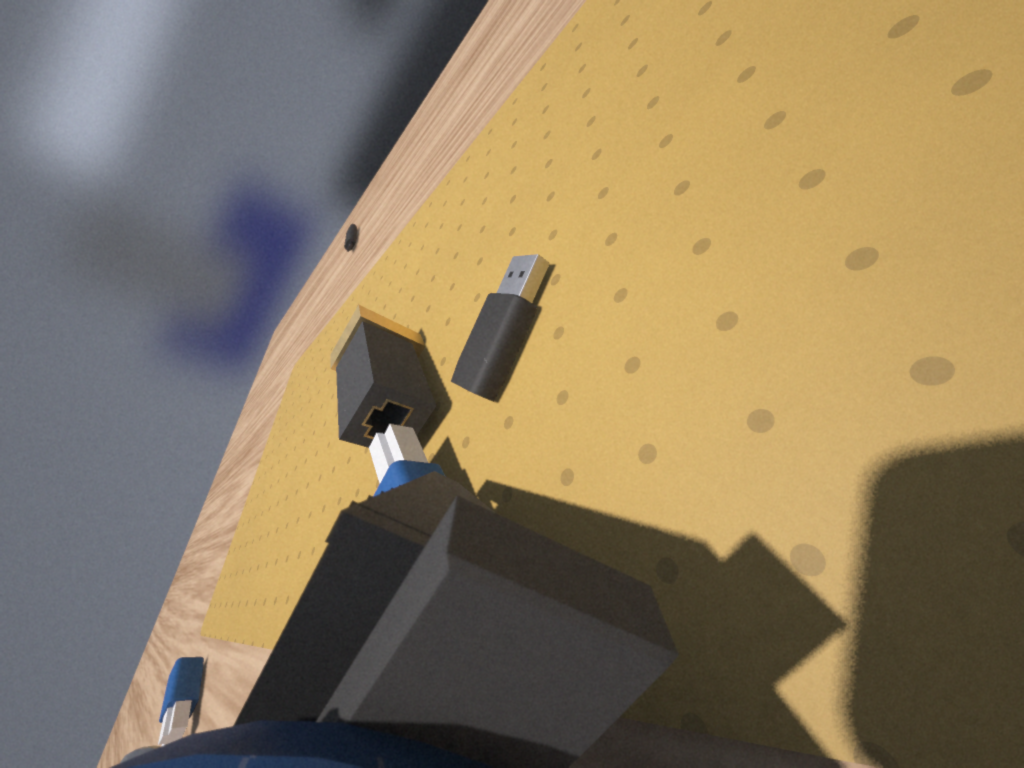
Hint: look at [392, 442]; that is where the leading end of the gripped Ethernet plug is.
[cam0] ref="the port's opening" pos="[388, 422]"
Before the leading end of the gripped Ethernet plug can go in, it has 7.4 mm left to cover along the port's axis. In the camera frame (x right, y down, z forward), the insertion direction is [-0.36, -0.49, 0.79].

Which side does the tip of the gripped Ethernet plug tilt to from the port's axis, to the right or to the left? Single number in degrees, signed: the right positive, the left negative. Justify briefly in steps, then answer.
Tip at [392, 442]
10 mm back along its center line: [401, 467]
If it were straight, that would be at [397, 467]
The difference has a component of 4.2 px to the right
At about 4.21 px/mm, that's 4.2 / 4.21 = 1.0 mm
Its back end leans asin(1.0 / 10) = 6° that way, so its tip points to the left
=> -6

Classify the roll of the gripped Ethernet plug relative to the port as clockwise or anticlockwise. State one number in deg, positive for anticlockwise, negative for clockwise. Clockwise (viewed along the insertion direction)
5

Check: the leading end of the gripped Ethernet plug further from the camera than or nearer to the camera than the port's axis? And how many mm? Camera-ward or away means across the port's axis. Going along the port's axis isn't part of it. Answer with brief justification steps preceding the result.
Tip at [392, 442], port at [388, 422]
Gap along the axis ≈ 7.4 mm
Pushed straight in, it lands at [389, 426]
Its miss has a component of 4.1 px further from the camera
Scale that way ≈ 2.85 px/mm
Offset = 4.1 / 2.85 = 1.4 mm
=> Further, 1.4 mm
